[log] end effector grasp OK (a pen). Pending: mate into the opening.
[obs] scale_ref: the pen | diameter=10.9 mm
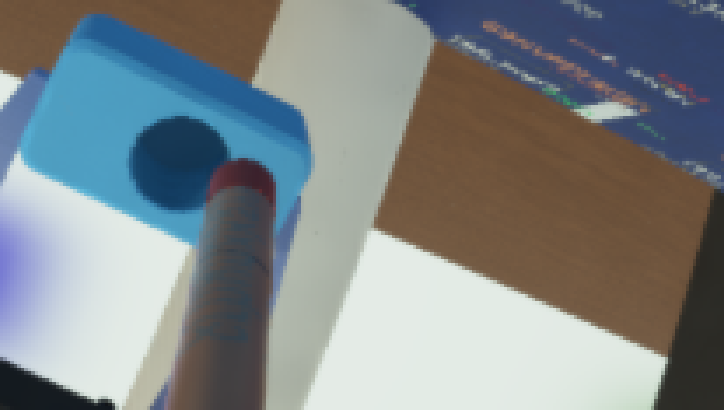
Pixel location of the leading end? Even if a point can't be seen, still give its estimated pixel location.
x=243, y=188
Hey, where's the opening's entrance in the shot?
x=180, y=164
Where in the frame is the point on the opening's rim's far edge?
x=179, y=211
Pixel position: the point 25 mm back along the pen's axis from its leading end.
x=236, y=244
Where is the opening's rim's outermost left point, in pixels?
x=130, y=162
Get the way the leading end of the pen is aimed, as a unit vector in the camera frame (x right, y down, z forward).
[0.08, -0.37, 0.93]
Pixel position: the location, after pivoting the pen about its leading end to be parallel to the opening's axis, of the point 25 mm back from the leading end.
x=245, y=244
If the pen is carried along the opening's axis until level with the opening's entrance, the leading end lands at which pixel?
x=242, y=154
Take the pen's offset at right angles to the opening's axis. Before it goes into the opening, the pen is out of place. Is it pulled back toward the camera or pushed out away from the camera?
Pulled back
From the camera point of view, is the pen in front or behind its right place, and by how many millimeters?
In front, 2.5 mm
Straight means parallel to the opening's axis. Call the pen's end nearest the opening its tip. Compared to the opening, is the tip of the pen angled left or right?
Right.
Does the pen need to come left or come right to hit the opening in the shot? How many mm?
Left, 10.7 mm
